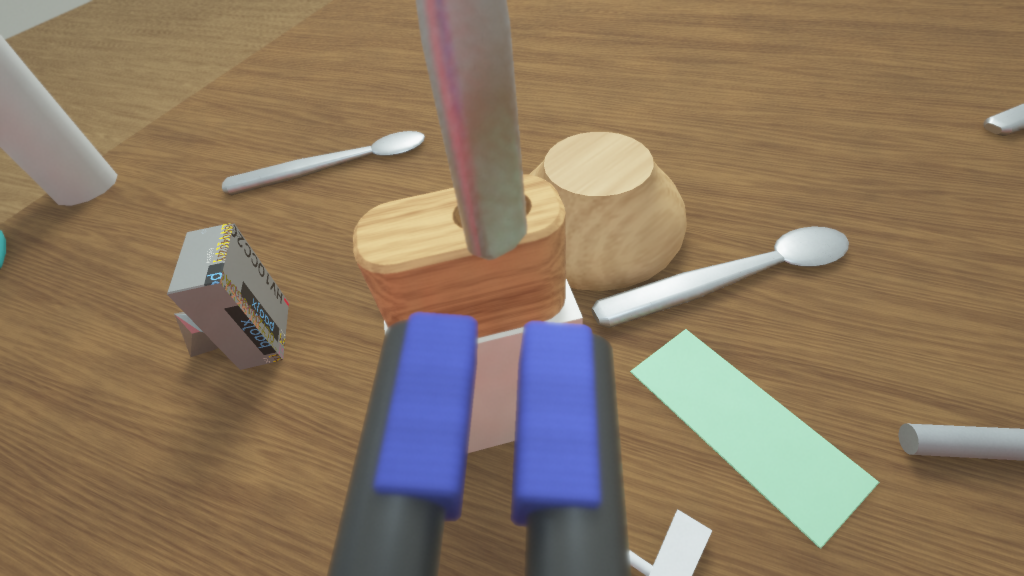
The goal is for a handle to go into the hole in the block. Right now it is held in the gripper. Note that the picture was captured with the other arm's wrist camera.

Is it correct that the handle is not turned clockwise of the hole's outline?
Yes
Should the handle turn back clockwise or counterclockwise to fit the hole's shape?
clockwise
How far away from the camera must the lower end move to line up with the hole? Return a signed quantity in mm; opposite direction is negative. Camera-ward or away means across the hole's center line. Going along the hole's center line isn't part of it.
+16
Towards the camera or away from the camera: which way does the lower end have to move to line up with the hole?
away
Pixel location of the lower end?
(499, 248)
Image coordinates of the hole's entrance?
(492, 209)
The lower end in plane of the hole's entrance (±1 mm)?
yes
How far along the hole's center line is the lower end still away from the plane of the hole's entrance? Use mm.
0 mm
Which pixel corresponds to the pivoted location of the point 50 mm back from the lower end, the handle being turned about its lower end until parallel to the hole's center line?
(469, 54)
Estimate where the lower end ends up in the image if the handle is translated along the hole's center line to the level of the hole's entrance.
(499, 249)
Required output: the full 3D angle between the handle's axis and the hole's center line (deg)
0°
